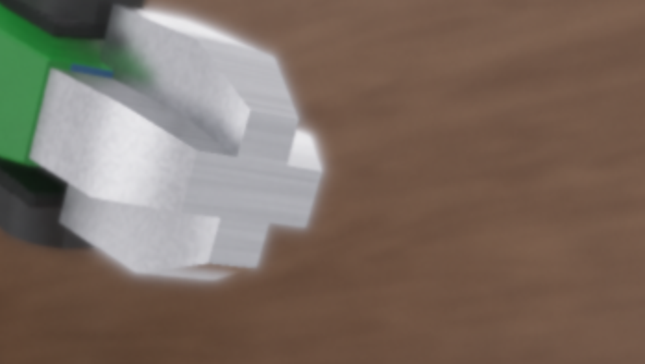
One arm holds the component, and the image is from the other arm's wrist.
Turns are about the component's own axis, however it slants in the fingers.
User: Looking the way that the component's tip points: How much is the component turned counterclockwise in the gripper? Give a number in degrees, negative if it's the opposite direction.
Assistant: 7
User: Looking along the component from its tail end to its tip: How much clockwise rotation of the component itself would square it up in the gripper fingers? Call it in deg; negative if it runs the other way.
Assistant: 7
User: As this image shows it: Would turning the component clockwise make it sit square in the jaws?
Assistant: no
